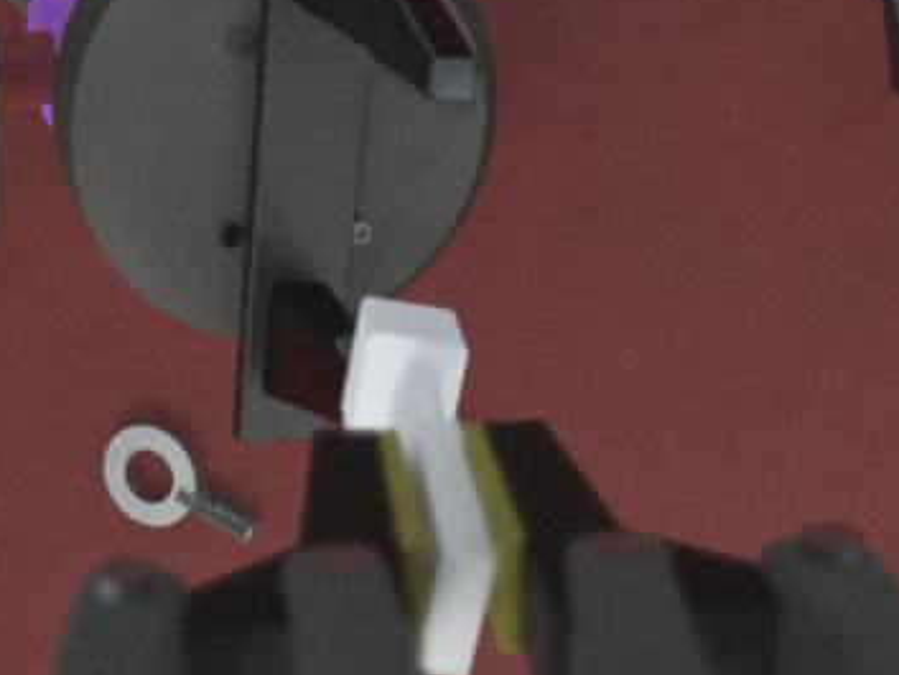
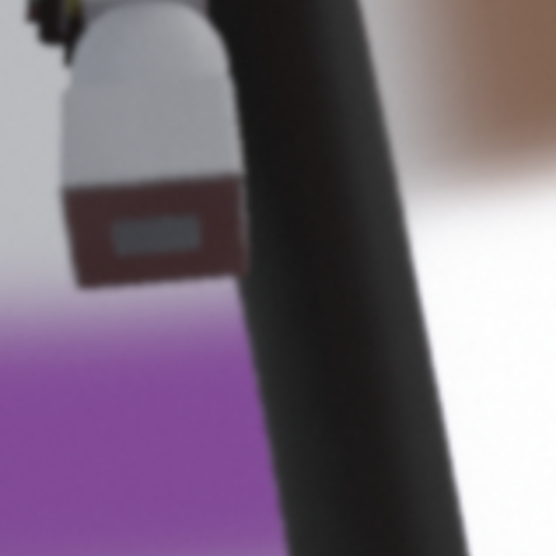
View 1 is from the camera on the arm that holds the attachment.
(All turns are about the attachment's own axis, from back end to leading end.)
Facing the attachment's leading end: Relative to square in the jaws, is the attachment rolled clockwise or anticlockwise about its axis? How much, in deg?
12° anticlockwise
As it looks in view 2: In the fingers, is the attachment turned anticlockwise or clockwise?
Anticlockwise
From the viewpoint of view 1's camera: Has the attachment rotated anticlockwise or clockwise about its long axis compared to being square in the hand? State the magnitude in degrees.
12° clockwise
